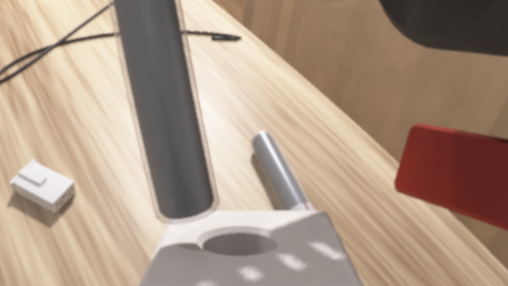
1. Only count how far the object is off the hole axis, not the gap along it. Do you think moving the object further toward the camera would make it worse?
Yes
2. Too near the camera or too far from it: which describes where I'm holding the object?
Too near the camera.
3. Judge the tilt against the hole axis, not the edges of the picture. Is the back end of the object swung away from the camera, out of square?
No
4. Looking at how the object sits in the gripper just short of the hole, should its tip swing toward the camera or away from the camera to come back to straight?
Its tip should swing 3.9° toward the camera.
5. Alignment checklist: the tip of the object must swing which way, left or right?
left
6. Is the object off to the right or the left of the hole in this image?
The left
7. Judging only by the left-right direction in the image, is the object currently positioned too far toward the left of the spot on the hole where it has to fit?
Yes
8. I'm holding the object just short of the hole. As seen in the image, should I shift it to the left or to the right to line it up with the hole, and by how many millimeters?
To the right, 11 mm
